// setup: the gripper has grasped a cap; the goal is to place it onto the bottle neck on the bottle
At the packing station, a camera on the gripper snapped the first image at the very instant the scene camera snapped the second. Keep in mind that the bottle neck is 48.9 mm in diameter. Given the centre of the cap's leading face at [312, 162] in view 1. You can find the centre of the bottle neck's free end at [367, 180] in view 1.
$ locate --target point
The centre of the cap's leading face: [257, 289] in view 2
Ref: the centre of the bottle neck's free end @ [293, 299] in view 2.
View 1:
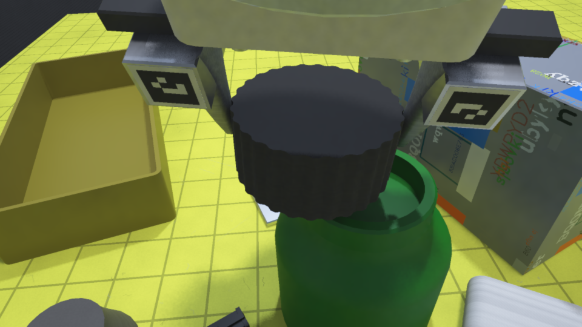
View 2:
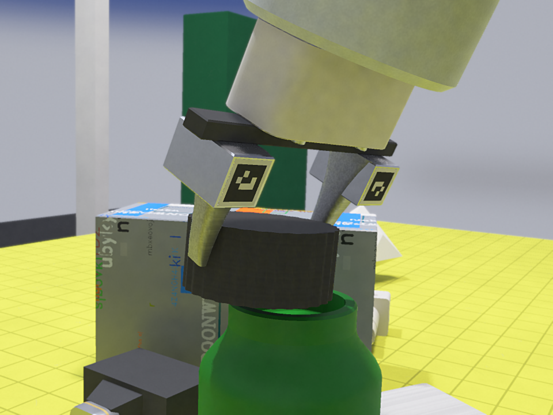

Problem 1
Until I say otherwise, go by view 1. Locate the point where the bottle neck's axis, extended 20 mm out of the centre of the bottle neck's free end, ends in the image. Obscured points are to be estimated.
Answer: [372, 134]
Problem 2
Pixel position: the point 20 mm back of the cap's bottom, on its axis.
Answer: [316, 115]
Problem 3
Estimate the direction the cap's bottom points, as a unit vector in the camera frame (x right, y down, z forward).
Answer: [-0.03, 0.75, 0.66]
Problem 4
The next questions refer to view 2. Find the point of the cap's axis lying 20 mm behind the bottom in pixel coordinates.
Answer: [262, 233]
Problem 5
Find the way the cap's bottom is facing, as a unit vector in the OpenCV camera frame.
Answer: [-0.10, 0.99, 0.10]
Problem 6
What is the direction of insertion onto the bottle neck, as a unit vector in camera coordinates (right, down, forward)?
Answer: [-0.03, 0.99, 0.12]
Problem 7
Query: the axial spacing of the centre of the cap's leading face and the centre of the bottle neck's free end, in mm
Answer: 7.3 mm
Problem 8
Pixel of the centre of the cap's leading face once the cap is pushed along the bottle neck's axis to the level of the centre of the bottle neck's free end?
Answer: [257, 308]
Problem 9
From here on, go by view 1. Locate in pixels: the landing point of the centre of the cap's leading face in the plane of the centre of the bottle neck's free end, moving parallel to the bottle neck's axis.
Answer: [312, 178]
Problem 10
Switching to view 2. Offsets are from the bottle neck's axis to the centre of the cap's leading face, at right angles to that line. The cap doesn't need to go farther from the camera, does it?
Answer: Yes, it does.
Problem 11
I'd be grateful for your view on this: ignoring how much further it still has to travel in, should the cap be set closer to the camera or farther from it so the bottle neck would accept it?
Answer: farther
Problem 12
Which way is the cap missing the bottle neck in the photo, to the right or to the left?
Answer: It's missing it to the left.
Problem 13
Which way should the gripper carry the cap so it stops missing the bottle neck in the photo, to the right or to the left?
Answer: It should carry it to the right.
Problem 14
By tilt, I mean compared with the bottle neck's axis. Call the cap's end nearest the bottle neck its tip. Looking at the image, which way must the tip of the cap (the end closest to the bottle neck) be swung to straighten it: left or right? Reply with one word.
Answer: right
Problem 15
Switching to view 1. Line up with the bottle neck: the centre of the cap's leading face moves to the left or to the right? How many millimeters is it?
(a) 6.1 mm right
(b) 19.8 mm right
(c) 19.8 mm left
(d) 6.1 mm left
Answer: b
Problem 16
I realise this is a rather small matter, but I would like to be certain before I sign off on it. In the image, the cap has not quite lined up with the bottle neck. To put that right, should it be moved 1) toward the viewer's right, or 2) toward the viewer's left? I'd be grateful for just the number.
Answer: 1
